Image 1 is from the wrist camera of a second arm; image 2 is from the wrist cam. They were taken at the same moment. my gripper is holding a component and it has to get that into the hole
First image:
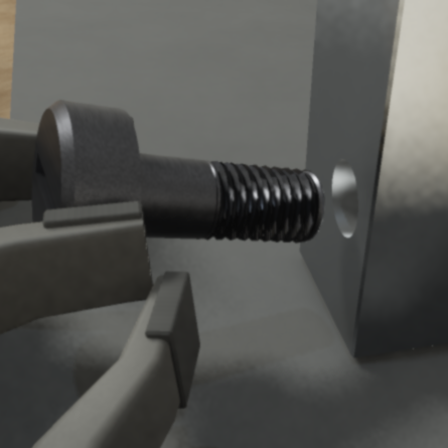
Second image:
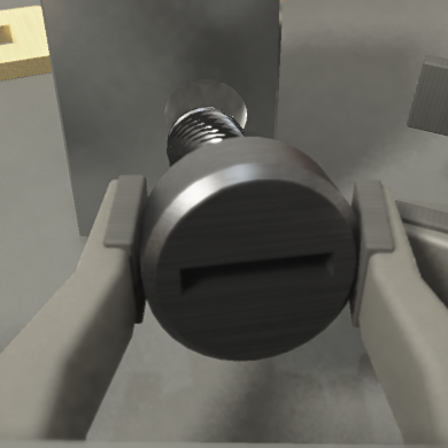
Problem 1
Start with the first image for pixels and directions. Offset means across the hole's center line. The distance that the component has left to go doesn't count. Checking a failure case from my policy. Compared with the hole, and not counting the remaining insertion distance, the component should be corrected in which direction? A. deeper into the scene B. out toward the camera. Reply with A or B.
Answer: B
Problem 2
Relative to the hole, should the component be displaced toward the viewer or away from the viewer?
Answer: Toward the viewer
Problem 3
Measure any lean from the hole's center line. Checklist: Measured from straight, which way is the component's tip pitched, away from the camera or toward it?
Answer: The tip is pitched 16° away from the camera.
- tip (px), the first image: (306, 206)
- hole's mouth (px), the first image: (344, 198)
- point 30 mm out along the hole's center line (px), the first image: (235, 206)
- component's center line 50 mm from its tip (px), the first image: (118, 194)
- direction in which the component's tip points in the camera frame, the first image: [0.83, 0.00, 0.56]
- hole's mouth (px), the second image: (205, 115)
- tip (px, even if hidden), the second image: (205, 143)
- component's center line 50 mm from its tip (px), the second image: (241, 232)
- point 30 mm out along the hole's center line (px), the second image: (202, 184)
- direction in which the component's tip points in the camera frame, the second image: [-0.21, -0.37, 0.90]
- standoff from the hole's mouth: 11 mm
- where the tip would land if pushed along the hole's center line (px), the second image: (206, 120)
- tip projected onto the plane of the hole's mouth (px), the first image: (344, 203)
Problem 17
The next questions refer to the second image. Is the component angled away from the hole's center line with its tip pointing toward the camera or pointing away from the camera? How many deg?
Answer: away, 15°
